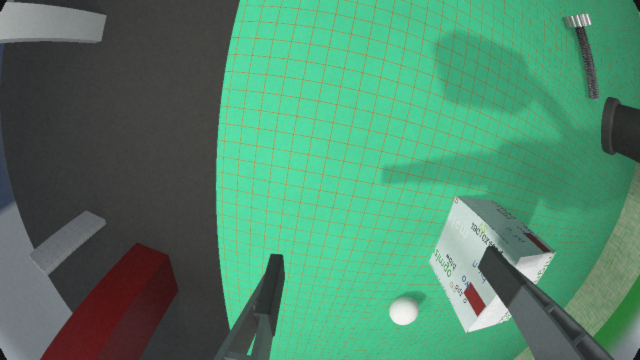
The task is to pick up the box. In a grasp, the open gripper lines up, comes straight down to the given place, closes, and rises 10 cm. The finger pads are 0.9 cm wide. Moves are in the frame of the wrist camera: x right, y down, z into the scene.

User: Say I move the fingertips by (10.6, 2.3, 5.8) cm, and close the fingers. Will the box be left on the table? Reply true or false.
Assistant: false

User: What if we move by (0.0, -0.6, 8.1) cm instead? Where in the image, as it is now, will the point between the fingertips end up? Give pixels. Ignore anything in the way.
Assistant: (360, 216)

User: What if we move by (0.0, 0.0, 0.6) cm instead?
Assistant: (392, 261)

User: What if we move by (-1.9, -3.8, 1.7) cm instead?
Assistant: (344, 167)

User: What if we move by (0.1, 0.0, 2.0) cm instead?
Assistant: (384, 250)

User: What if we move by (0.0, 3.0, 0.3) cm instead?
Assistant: (387, 324)

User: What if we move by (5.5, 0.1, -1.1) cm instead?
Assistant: (515, 258)

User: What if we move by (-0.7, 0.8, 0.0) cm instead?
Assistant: (379, 286)

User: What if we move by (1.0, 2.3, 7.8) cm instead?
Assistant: (373, 255)
